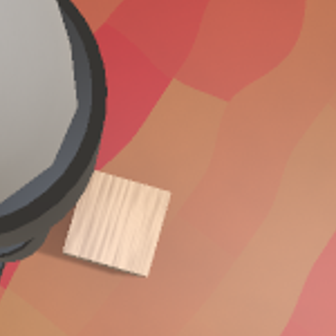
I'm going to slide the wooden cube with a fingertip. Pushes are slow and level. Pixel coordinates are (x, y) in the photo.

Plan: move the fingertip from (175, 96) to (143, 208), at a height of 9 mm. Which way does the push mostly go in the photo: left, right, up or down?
down

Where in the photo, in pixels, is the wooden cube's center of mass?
(115, 224)

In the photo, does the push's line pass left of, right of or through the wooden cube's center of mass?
Right of it

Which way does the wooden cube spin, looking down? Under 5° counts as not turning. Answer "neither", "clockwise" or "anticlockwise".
clockwise
